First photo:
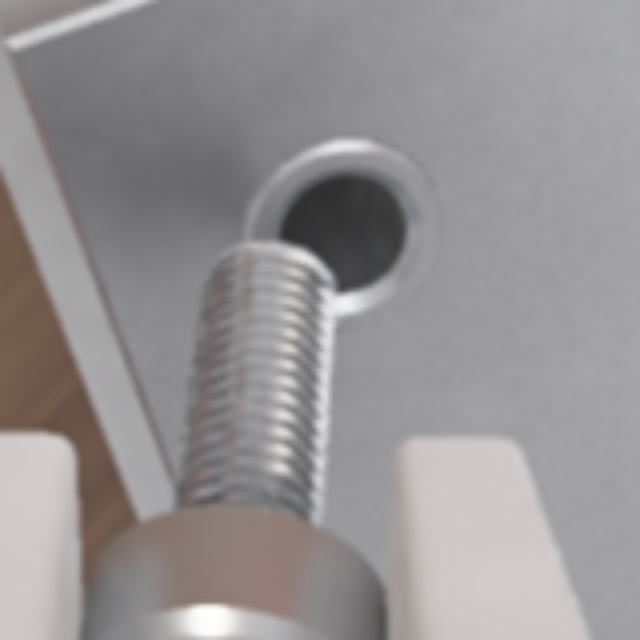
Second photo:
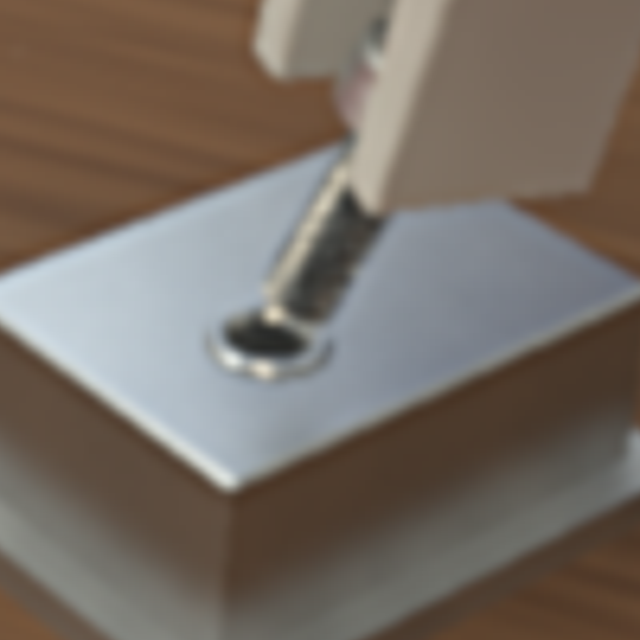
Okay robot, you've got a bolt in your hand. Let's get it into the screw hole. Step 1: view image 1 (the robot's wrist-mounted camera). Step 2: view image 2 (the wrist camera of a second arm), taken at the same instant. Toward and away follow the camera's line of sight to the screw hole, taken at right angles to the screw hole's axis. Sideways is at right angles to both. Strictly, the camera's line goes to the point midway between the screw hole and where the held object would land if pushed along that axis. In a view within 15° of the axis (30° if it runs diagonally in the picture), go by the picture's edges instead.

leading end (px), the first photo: (269, 288)
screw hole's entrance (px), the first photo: (345, 241)
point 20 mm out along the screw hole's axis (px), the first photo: (421, 384)
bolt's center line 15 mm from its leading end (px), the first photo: (250, 473)
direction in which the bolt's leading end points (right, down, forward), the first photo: [0.12, -0.70, 0.70]
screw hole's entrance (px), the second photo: (268, 334)
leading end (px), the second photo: (295, 302)
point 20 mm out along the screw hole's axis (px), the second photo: (283, 164)
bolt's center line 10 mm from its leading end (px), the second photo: (339, 228)
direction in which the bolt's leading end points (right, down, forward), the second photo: [-0.42, 0.79, 0.46]
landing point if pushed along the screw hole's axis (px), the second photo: (289, 367)
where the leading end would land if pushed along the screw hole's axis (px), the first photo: (248, 238)
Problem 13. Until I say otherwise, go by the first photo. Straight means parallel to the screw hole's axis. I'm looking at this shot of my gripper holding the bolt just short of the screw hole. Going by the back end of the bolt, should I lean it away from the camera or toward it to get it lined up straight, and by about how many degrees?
Toward the camera, 10.8°
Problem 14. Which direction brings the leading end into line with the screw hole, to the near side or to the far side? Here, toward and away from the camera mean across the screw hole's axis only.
far side
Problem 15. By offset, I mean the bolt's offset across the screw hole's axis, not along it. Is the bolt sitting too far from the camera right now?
No
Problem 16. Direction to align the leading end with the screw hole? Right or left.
right
